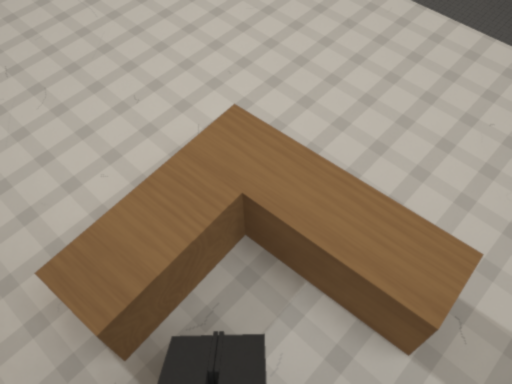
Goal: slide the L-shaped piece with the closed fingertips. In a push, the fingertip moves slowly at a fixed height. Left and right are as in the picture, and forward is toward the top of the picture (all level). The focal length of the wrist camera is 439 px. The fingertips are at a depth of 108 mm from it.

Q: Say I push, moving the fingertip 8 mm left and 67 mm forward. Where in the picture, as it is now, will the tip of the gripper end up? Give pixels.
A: (205, 155)

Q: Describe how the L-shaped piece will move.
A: It slides, and turns clockwise by about 45° (seen from above).
